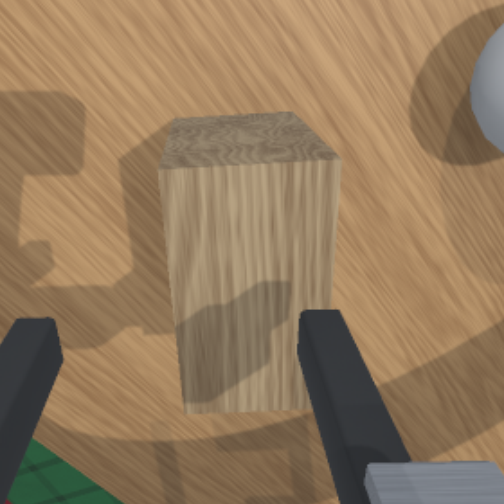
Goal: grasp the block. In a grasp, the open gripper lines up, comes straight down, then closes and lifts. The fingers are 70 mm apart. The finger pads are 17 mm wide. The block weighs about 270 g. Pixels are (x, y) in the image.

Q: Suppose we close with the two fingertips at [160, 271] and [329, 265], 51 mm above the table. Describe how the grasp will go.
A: It's held firmly, and lifts cleanly.
